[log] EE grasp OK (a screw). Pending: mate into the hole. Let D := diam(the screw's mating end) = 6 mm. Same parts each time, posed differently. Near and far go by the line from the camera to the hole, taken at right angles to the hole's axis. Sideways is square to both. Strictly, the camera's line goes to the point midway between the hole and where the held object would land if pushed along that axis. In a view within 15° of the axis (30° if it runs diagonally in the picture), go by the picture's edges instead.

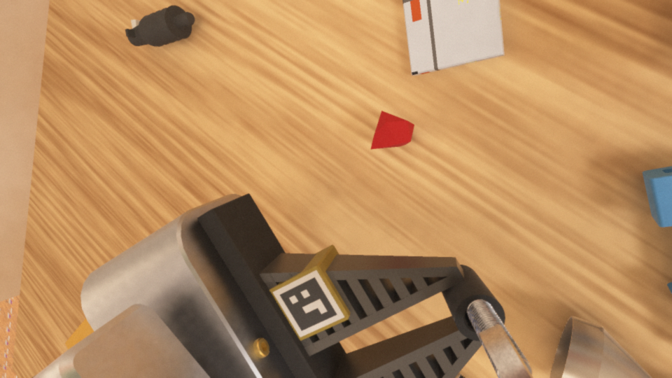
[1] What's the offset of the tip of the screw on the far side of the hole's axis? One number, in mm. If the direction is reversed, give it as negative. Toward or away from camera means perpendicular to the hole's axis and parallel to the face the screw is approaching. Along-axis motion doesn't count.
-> -1.7

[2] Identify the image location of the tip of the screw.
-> (479, 310)

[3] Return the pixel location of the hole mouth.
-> (479, 317)

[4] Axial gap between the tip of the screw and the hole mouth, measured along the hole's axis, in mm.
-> 0.2 mm

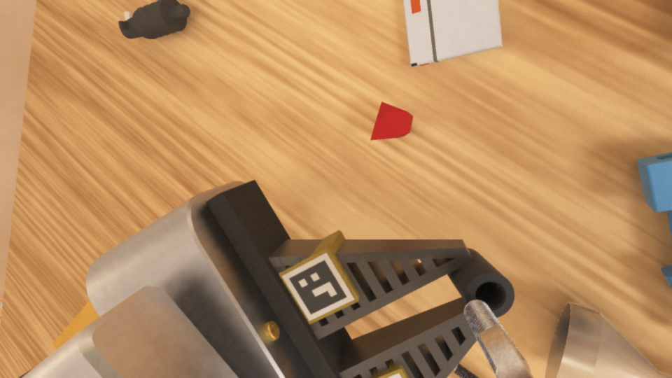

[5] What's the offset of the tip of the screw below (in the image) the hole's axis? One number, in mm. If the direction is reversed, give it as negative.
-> 2.8

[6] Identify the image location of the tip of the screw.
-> (476, 311)

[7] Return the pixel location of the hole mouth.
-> (490, 296)

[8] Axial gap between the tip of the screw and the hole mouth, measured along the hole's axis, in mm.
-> 2.7 mm

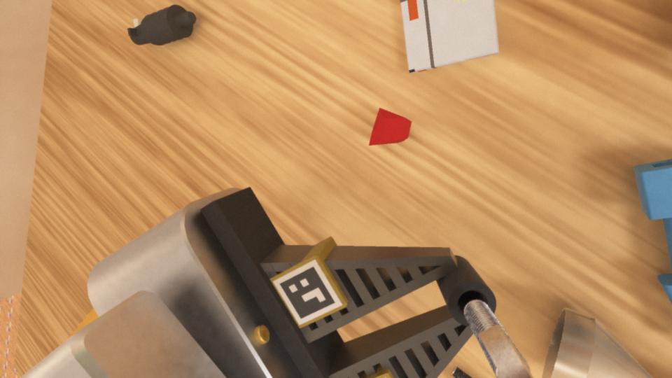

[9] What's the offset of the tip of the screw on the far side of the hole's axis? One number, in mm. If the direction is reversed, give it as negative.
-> 0.0

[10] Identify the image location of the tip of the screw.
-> (476, 311)

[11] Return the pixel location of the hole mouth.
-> (472, 304)

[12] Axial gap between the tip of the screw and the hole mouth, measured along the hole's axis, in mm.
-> 4.1 mm

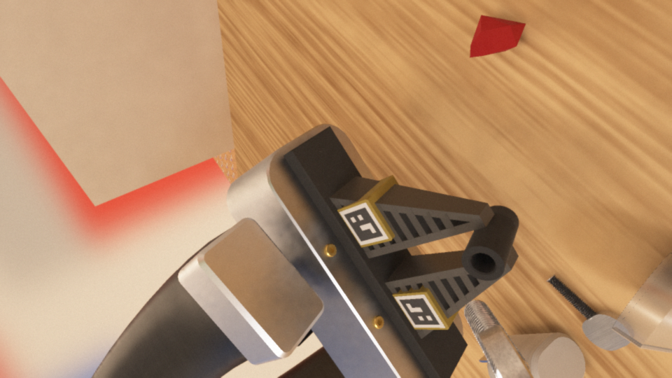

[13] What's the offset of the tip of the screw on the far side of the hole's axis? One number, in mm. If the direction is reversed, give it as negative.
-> -1.9

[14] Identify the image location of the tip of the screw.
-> (476, 311)

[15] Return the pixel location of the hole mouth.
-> (482, 263)

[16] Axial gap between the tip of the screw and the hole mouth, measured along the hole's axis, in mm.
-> 19.9 mm

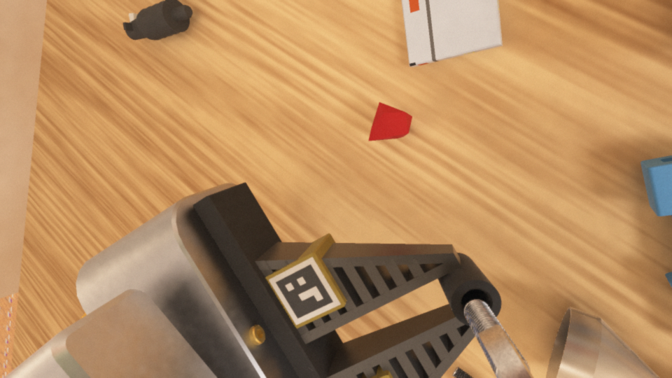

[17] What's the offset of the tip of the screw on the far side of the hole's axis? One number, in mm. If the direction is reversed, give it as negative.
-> 1.5

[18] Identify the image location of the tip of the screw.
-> (476, 310)

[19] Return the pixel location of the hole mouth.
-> (476, 303)

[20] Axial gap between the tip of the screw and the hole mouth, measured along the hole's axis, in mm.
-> 0.2 mm

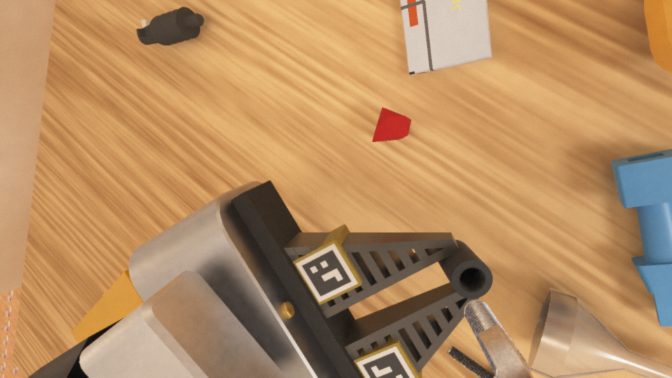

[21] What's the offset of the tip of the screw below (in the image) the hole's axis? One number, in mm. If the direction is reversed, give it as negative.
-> 0.4

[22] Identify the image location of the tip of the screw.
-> (476, 311)

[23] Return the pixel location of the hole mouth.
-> (472, 279)

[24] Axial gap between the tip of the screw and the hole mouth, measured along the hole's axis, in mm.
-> 20.6 mm
